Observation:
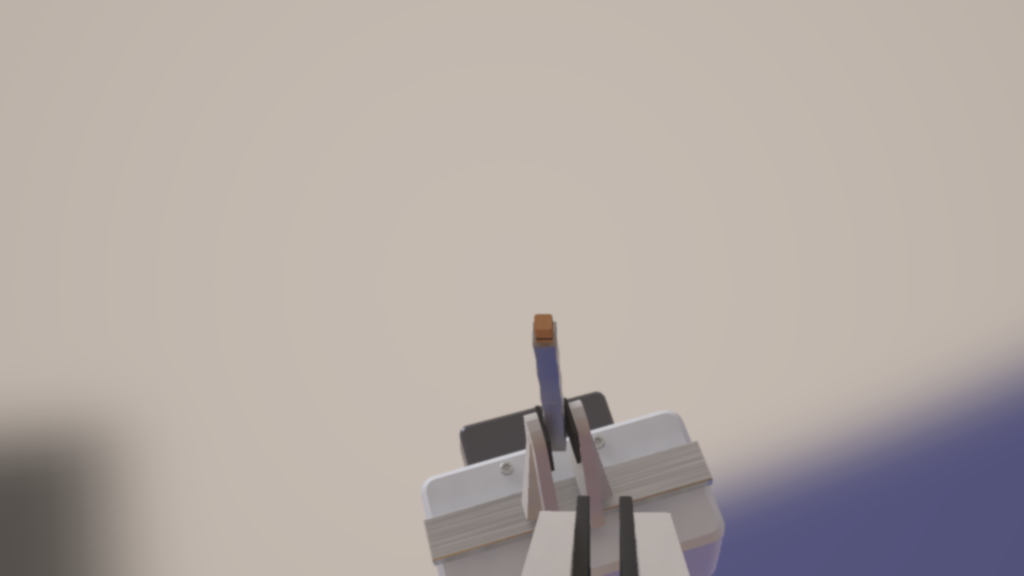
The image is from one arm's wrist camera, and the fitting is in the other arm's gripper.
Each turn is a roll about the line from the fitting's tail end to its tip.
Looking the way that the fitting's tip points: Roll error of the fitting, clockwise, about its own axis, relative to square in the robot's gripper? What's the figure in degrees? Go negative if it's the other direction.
-17
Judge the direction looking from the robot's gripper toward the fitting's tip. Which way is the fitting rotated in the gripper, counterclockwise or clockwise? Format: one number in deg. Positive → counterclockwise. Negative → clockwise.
17
